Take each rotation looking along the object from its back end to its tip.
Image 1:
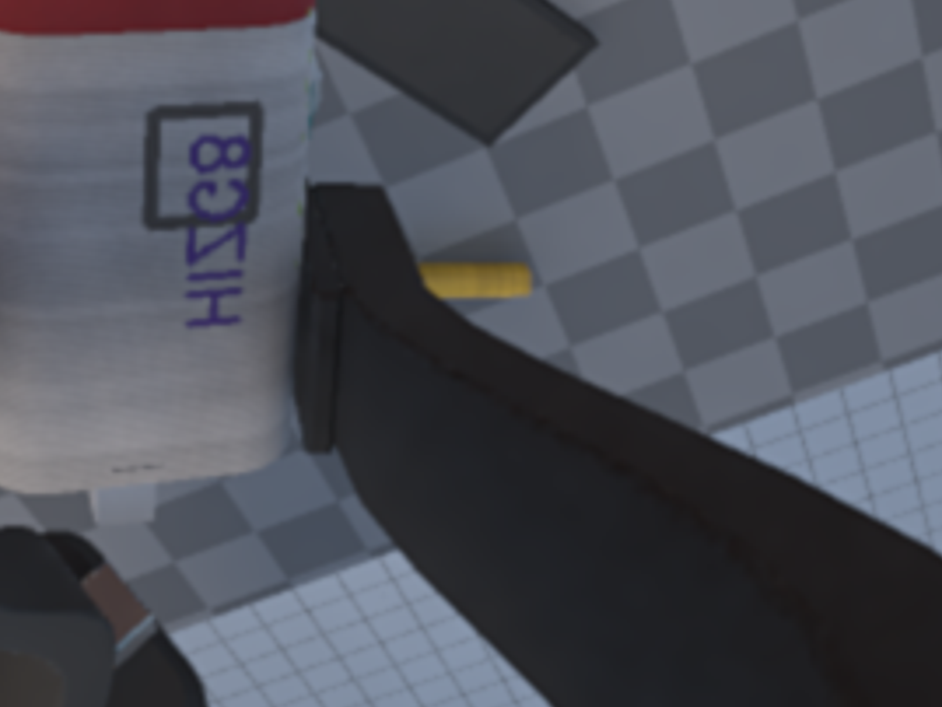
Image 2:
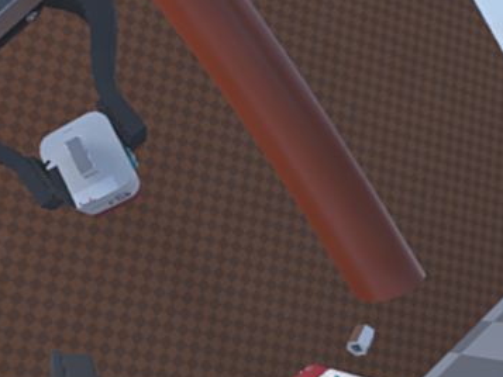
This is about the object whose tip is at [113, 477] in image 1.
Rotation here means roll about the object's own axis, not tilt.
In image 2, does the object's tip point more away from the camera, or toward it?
Toward
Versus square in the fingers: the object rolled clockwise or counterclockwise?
Counterclockwise
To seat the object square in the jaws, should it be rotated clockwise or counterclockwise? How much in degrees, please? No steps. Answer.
Clockwise, 11°
